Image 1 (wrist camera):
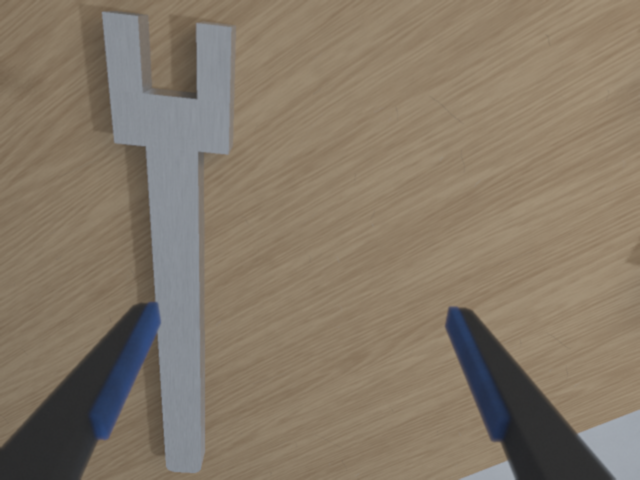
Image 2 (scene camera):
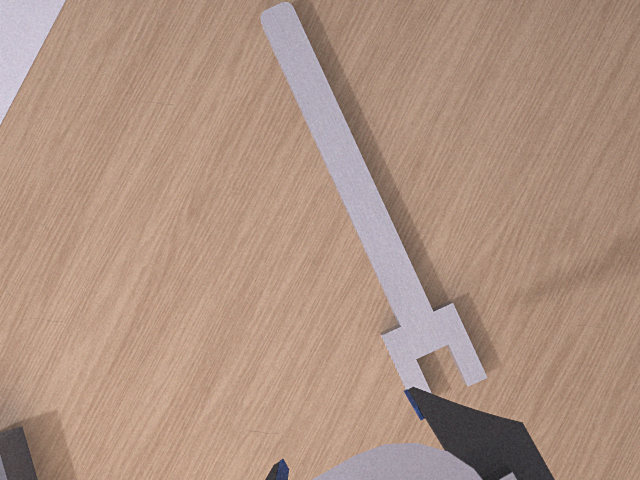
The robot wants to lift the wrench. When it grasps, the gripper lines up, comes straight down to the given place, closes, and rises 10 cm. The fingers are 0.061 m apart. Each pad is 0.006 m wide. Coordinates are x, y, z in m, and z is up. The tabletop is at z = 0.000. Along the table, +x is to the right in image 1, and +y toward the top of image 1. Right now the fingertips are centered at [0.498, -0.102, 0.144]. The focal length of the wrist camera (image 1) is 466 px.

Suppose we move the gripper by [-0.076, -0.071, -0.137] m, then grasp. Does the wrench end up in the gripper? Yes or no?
Yes
